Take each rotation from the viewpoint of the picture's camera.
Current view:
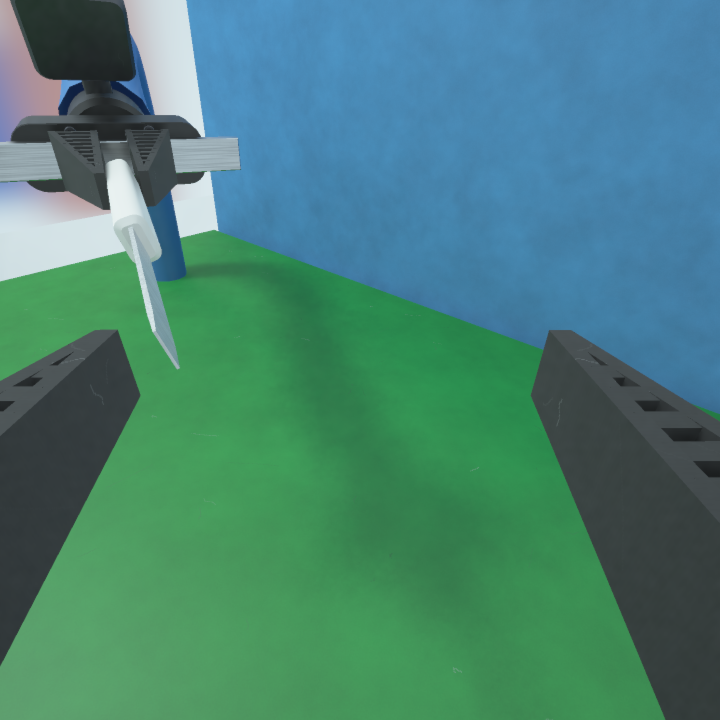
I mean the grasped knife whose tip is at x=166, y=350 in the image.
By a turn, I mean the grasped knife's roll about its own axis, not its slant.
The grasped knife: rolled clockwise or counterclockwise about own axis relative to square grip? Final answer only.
counterclockwise
